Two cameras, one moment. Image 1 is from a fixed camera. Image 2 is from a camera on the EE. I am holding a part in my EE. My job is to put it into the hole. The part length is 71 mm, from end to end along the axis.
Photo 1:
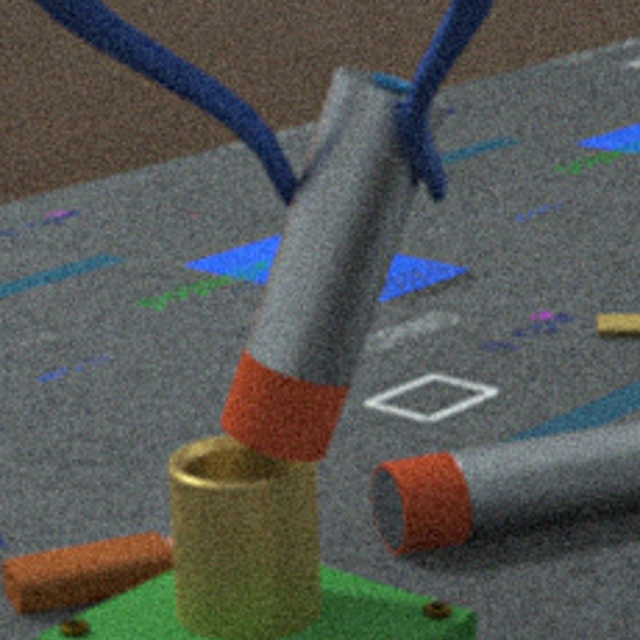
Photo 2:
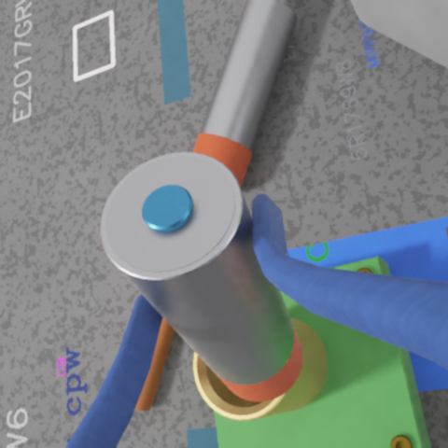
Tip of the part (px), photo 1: (272, 439)
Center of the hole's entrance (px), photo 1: (241, 458)
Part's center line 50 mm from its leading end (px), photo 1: (356, 190)
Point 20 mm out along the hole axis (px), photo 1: (237, 359)
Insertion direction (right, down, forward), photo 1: [0.05, 0.94, 0.32]
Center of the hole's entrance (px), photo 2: (240, 363)
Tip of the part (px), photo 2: (260, 358)
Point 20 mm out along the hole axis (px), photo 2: (203, 362)
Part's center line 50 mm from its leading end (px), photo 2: (206, 271)
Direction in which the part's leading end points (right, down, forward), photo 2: [0.21, 0.50, 0.84]
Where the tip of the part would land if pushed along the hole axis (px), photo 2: (269, 358)
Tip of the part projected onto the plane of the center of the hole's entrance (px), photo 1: (273, 467)
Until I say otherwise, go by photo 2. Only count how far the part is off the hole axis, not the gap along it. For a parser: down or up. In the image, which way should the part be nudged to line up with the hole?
down
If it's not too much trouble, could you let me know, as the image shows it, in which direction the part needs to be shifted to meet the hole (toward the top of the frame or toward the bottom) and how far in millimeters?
Toward the bottom of the frame, 1.2 mm
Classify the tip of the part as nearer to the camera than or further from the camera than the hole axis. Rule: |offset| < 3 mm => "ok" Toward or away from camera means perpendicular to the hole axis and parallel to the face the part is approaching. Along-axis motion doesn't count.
Nearer
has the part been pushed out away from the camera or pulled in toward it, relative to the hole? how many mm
pulled in toward the camera, 8.2 mm
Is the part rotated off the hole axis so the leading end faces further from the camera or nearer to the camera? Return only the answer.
Further
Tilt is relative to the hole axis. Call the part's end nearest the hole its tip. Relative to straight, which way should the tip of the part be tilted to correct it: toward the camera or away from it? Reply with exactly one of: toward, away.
toward
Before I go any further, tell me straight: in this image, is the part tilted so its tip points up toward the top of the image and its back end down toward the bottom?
No
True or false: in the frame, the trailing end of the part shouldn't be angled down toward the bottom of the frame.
False
